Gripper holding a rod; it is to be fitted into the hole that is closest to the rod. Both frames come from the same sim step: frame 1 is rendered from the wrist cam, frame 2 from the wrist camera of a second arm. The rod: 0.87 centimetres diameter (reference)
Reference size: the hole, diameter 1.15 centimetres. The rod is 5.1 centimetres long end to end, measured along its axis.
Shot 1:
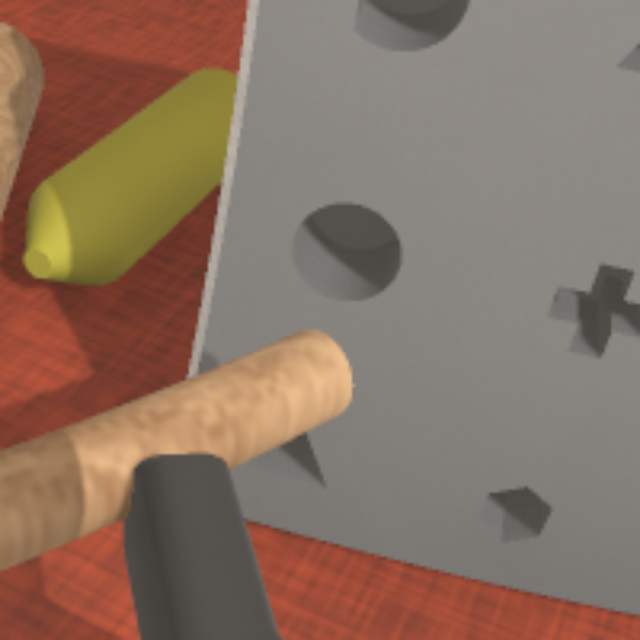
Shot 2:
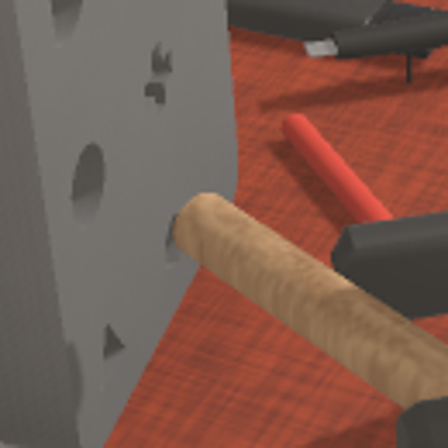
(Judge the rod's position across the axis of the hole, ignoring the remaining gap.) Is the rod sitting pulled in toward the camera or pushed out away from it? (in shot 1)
Pushed out away from the camera, 4.1 mm.
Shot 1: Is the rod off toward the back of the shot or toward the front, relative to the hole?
Toward the back
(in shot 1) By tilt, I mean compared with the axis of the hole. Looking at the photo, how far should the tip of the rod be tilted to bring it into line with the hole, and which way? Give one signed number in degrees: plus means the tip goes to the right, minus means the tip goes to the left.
-35°
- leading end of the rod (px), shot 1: [322, 371]
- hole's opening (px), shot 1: [346, 253]
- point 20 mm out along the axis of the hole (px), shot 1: [312, 370]
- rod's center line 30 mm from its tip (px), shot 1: [53, 489]
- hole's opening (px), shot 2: [88, 185]
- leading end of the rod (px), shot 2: [197, 221]
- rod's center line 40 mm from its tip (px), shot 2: [404, 362]
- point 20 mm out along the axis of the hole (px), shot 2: [233, 204]
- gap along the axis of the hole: 14.5 mm
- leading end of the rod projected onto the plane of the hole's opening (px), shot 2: [94, 207]
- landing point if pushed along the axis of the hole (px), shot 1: [345, 288]
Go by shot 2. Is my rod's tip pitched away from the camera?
Yes.
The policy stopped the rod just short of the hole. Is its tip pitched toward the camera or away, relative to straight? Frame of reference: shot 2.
Its tip is pitched away from the camera.
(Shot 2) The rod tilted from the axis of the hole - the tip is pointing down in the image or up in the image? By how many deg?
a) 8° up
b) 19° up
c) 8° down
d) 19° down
b
